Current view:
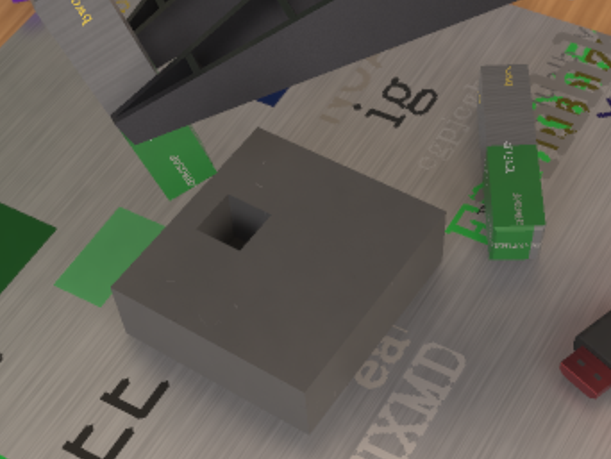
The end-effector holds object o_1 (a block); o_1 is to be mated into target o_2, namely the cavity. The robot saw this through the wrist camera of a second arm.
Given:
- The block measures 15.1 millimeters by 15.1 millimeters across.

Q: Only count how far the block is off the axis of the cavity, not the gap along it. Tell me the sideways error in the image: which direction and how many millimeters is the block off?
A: Left, 10.5 mm
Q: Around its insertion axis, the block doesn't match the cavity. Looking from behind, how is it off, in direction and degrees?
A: Clockwise by 33.6°
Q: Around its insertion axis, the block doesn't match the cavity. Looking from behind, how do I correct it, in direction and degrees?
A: Counter-clockwise by 33.6°
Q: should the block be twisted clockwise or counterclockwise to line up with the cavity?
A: counterclockwise
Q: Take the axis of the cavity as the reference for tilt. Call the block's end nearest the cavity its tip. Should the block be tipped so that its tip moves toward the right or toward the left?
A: Its tip should move toward the left.
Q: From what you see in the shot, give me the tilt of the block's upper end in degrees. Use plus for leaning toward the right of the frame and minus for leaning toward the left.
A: -16.2°
